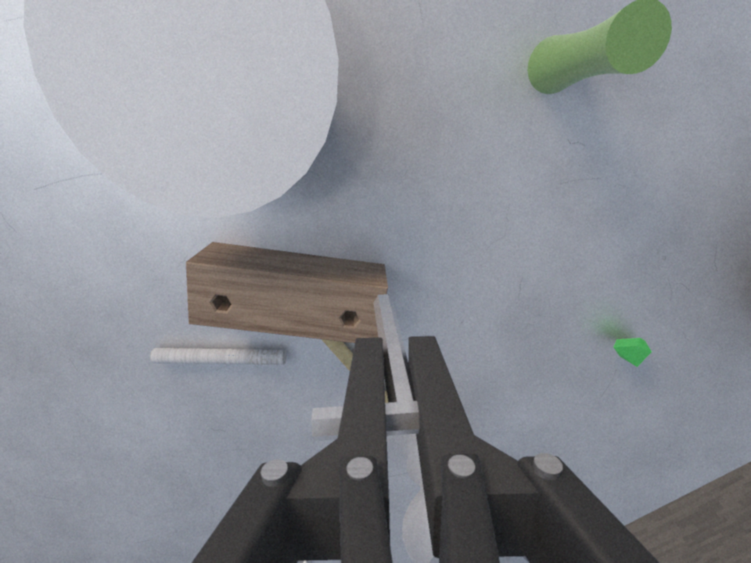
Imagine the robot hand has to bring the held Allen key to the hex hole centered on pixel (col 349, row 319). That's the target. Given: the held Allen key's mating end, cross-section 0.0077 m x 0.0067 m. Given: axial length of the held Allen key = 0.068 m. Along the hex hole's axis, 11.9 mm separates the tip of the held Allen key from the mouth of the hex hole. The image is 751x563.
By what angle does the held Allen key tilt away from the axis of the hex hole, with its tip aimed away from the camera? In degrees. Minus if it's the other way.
-1.2

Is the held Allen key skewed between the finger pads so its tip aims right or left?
Left

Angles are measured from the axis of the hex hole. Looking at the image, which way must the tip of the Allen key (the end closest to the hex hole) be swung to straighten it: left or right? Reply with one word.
right

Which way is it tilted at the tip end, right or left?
left

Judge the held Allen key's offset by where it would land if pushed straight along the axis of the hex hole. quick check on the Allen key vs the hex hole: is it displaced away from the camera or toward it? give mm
toward the camera, 14.0 mm

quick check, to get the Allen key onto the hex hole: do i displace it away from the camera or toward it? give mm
away from the camera, 14.0 mm

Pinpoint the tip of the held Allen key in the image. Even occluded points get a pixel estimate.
(383, 301)

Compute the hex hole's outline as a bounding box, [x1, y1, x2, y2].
[341, 311, 358, 326]

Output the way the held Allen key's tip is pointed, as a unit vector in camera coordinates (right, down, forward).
[-0.06, -0.41, 0.91]

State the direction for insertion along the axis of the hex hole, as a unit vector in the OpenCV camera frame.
[-0.02, -0.39, 0.92]

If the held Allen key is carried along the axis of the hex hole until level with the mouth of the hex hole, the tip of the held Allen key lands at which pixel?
(381, 289)

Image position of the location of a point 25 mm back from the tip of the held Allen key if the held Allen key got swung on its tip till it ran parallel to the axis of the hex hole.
(386, 333)
